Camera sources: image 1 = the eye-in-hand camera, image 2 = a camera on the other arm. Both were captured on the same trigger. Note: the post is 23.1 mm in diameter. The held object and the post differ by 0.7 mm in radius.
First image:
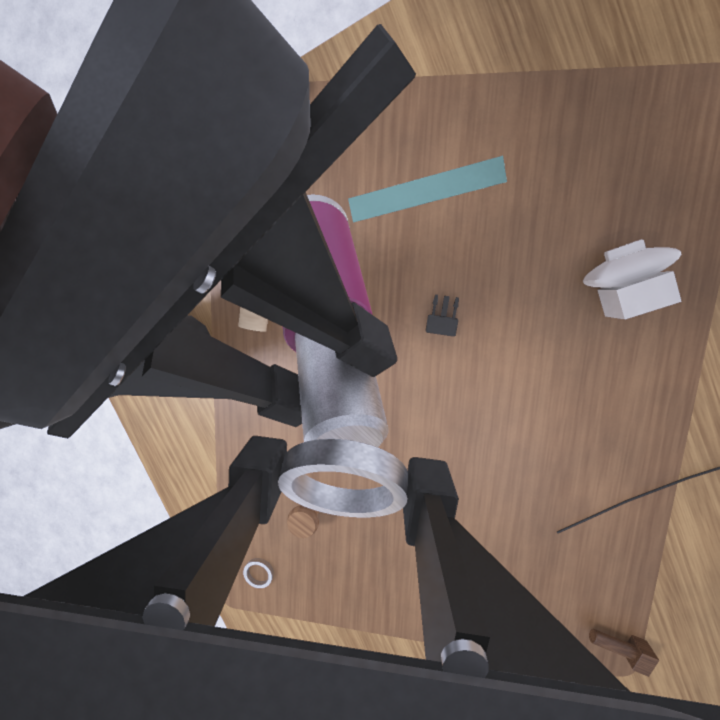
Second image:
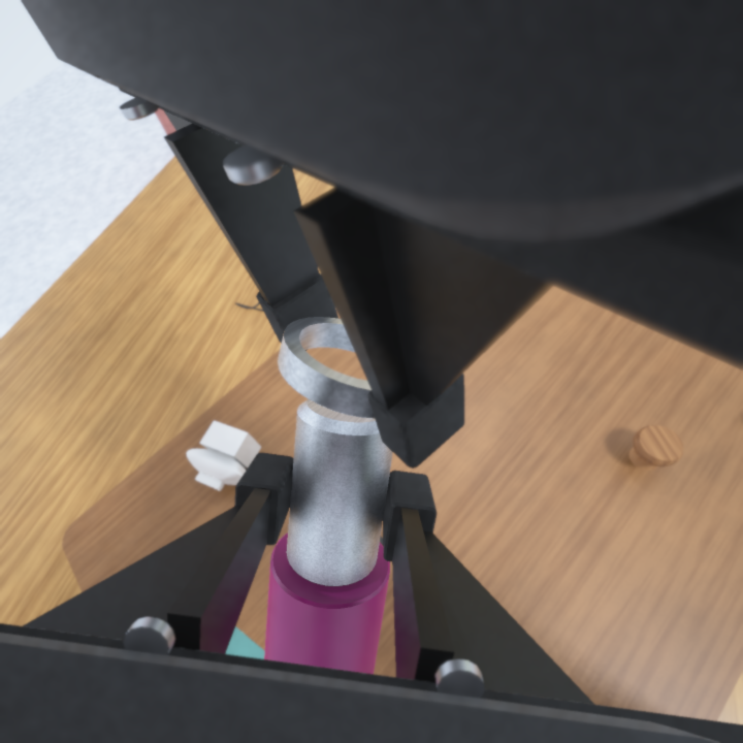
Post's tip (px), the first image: [347, 444]
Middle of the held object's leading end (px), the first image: [345, 469]
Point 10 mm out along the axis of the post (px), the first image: [353, 479]
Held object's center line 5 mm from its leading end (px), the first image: [342, 488]
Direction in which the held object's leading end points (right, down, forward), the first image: [0.12, -0.76, 0.64]
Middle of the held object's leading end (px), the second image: [348, 375]
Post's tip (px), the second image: [348, 405]
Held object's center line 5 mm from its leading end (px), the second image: [355, 355]
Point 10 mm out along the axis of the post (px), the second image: [353, 363]
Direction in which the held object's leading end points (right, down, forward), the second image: [-0.29, 0.84, 0.45]
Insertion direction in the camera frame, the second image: [-0.11, 0.95, 0.27]
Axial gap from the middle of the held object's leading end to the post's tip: 8 mm
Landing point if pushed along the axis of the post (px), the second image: [344, 410]
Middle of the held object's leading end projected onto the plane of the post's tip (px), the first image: [341, 439]
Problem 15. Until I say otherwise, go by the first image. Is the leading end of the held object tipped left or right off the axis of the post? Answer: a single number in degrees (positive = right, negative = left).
+16
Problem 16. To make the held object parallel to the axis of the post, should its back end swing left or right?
Right
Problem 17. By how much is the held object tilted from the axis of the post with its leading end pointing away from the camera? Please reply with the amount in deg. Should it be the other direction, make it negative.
+2
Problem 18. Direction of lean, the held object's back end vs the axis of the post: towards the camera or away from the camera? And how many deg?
Towards, 2°
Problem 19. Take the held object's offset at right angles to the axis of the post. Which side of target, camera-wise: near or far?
Near.
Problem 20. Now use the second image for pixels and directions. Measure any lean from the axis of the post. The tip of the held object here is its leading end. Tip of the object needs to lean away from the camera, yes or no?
No
